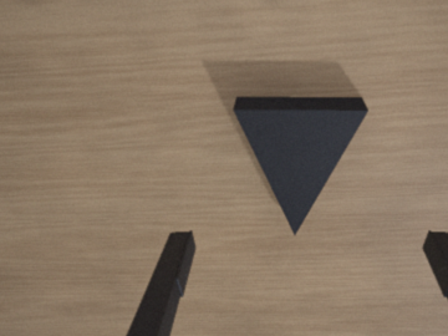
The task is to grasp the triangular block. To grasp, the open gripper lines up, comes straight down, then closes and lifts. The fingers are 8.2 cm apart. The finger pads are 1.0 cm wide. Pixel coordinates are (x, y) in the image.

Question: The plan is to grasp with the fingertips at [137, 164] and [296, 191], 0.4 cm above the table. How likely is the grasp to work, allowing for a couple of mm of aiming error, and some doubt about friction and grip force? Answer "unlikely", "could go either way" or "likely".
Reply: unlikely
